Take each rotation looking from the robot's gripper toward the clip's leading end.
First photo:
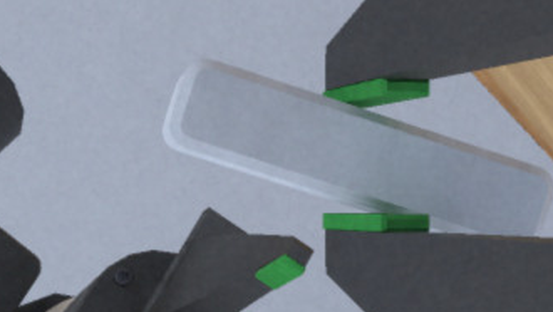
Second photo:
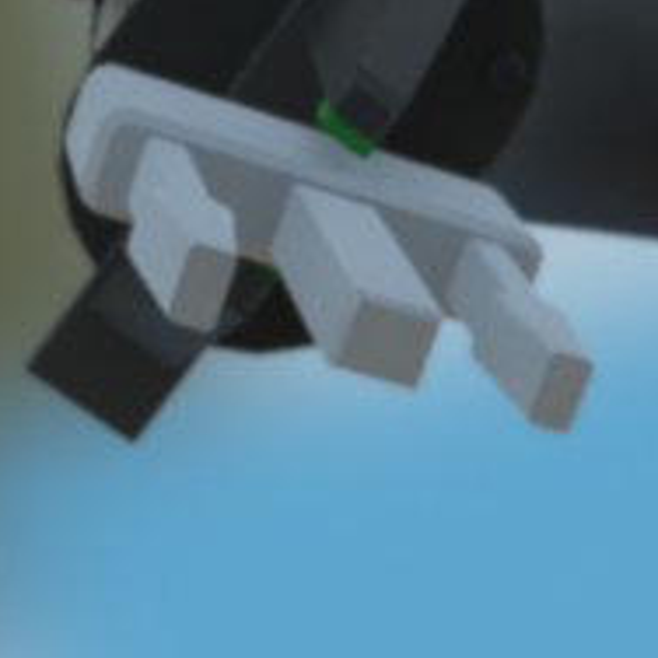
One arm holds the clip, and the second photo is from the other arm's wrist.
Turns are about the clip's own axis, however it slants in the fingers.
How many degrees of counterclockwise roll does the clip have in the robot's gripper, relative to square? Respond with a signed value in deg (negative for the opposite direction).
-18
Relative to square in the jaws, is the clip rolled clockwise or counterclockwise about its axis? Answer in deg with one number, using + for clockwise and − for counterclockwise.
18
